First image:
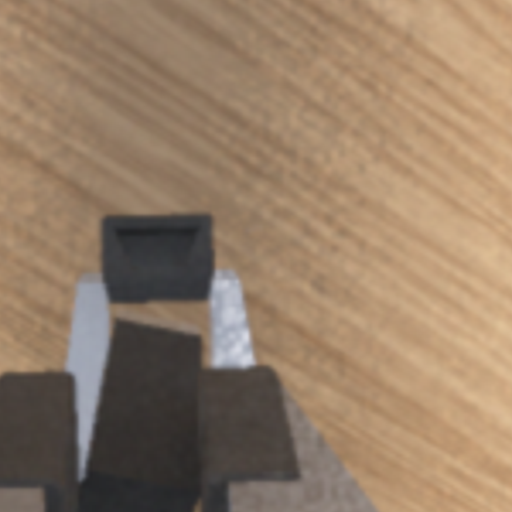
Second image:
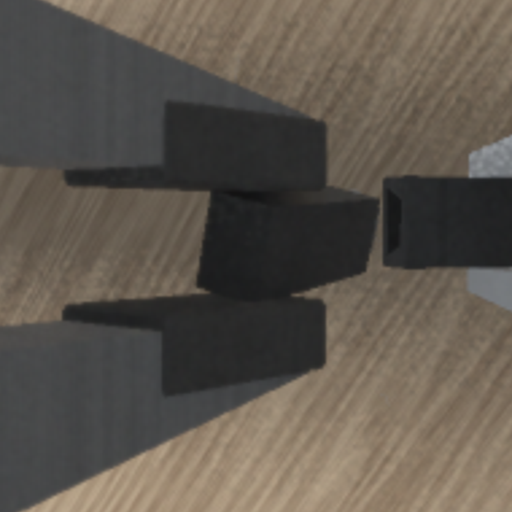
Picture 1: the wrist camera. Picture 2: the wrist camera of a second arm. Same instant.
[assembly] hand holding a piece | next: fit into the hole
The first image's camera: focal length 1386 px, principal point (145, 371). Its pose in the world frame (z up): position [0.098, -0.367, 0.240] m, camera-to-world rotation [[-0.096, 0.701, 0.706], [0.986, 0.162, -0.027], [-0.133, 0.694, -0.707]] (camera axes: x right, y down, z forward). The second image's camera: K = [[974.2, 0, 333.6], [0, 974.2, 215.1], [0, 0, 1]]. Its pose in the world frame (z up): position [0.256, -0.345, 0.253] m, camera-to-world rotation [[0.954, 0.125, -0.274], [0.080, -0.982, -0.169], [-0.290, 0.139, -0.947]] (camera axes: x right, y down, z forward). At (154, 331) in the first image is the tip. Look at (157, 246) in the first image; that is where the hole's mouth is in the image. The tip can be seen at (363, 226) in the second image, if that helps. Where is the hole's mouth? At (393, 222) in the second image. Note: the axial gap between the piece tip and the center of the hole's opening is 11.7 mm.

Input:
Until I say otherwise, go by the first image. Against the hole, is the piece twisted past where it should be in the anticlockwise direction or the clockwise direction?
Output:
clockwise
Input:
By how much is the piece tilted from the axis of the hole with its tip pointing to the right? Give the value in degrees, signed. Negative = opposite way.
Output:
3
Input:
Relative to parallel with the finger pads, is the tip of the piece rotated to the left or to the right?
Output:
Right
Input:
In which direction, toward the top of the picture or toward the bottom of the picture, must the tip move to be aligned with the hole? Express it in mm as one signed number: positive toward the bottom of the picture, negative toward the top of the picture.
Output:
-13
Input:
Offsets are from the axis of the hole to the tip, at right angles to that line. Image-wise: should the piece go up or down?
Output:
Up
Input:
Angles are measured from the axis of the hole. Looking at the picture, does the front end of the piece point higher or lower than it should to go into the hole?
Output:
higher
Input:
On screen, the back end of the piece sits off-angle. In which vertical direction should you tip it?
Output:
Up
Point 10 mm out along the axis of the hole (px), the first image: (157, 232)
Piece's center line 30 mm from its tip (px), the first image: (139, 475)
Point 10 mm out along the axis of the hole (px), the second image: (339, 221)
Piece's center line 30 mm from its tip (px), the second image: (261, 243)
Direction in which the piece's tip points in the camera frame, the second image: [0.46, -0.06, 0.89]
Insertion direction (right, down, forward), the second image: [0.92, 0.01, 0.39]
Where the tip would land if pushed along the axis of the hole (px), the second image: (431, 226)
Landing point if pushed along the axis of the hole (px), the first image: (155, 342)
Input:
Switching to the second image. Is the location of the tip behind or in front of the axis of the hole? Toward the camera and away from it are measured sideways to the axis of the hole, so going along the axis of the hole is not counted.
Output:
In front
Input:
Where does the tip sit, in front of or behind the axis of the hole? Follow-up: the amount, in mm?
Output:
In front, 13 mm
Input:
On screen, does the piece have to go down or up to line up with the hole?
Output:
Up
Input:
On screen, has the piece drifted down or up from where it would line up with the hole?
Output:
Down
